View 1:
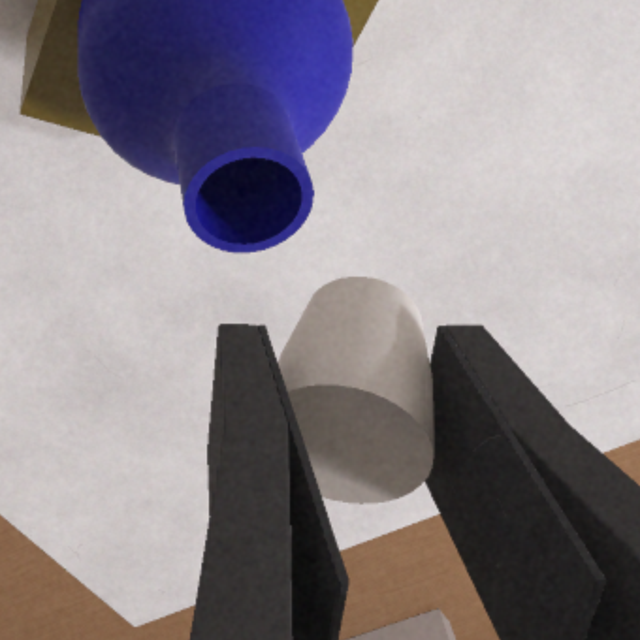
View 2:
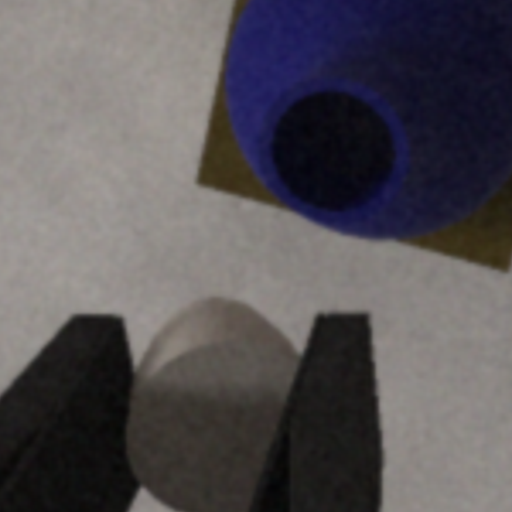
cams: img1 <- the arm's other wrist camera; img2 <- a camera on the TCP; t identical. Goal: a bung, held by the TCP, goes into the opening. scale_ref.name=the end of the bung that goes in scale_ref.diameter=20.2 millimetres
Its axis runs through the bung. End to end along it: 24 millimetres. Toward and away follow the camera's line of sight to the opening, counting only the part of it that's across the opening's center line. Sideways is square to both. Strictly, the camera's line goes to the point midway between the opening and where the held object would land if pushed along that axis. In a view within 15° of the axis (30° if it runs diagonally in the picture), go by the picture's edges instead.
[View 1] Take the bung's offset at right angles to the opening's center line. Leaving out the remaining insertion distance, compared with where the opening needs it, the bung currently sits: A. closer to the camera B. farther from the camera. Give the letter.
A
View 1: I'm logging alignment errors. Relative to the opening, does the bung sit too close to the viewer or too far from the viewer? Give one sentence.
It sits too close to the viewer.
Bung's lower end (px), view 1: [363, 320]
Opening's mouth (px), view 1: [248, 202]
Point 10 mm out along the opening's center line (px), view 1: [256, 233]
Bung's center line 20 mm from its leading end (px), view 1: [346, 422]
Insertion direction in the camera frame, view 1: [-0.01, -0.60, 0.80]
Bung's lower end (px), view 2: [214, 355]
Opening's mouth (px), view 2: [333, 152]
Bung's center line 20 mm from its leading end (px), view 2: [225, 417]
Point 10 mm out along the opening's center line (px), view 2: [322, 166]
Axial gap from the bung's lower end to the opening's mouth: 51 mm
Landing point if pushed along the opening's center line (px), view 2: [297, 238]
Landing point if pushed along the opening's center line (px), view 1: [297, 136]
